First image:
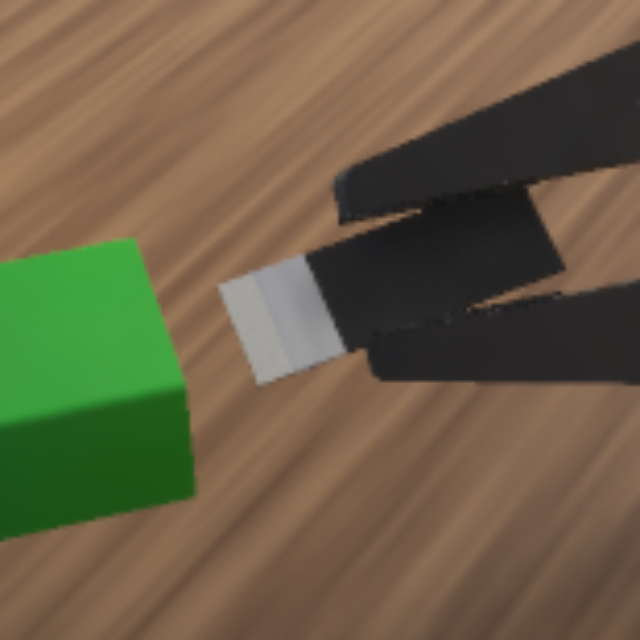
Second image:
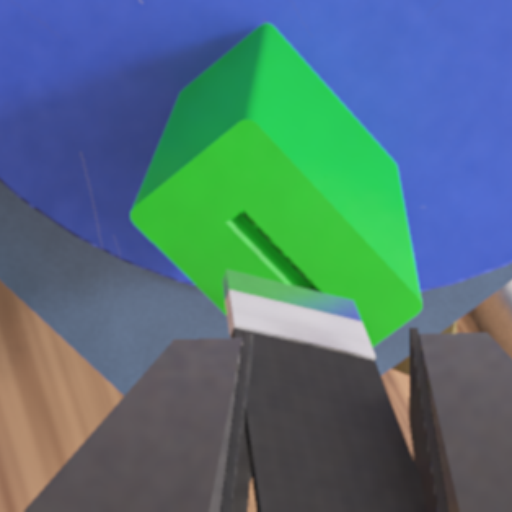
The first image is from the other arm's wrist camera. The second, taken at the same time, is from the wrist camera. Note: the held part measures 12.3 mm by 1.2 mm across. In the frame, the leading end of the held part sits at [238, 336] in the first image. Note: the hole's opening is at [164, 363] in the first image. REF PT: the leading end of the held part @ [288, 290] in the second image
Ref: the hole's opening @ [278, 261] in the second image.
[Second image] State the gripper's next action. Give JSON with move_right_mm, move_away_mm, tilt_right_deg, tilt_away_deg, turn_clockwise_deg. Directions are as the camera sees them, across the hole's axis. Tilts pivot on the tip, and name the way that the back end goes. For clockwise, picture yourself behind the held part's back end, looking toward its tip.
{"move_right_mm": -1.1, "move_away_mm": 1.5, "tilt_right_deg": -9, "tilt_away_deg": 3, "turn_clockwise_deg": 30}
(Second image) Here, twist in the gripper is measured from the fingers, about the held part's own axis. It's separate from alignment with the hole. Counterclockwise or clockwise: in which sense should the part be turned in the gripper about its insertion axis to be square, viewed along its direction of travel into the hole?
Counterclockwise
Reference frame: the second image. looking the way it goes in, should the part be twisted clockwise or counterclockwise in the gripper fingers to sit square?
counterclockwise
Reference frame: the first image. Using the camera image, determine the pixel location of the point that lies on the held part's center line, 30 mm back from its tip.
[492, 240]
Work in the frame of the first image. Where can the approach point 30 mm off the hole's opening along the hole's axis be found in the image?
[430, 308]
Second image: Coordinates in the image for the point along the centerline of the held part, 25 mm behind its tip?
[335, 461]
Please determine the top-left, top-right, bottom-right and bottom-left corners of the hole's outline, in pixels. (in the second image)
[229, 222], [242, 212], [326, 300], [314, 309]
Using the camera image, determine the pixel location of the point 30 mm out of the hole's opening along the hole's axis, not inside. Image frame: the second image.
[261, 464]
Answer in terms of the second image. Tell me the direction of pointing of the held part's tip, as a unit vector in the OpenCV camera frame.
[-0.18, -0.26, 0.95]
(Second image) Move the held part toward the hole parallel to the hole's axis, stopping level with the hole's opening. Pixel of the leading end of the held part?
[291, 248]
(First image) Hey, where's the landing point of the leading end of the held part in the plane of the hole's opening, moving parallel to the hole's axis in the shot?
[163, 352]
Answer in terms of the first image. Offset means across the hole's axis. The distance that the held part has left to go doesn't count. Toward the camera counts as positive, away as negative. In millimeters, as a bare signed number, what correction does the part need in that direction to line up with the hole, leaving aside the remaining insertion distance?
-1.4
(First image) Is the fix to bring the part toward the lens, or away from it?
Away from the lens, 1.4 mm.
